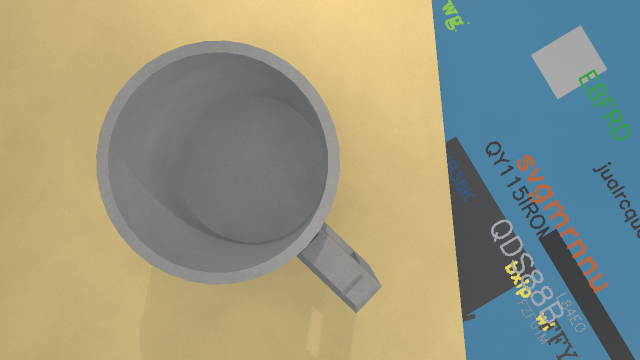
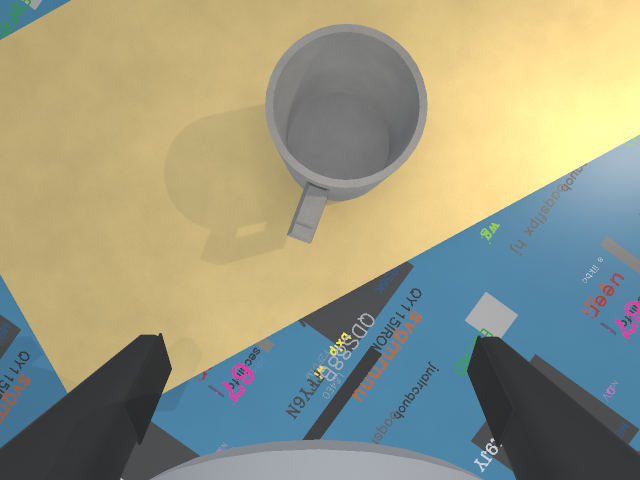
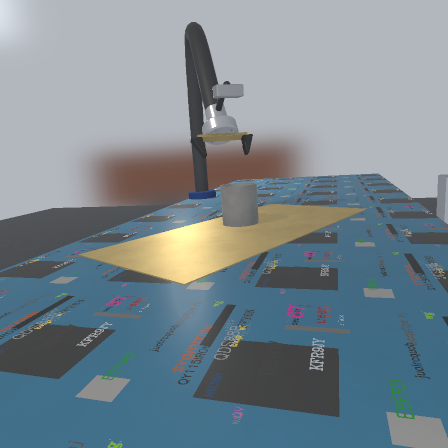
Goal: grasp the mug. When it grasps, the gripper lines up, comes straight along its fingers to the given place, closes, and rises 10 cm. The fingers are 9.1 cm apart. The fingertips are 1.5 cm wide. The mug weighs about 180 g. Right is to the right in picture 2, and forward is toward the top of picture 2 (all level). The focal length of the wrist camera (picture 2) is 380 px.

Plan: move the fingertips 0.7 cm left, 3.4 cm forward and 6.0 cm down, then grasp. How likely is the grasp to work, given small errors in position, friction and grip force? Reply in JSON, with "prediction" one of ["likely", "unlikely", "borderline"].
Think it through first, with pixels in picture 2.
Open fingertips: (204, 235) and (405, 237)
Their height above the table: 7.5 cm
Way in: clear.
Between the pads: nothing. They close 0.8 cm short of it.
Answer: {"prediction": "unlikely"}

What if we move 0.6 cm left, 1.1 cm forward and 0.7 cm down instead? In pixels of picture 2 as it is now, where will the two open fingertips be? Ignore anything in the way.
(158, 308) and (445, 310)

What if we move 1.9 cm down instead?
(189, 333) and (449, 335)

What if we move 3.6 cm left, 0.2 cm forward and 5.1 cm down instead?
(131, 309) and (342, 310)

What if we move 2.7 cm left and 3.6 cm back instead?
(79, 468) and (381, 470)
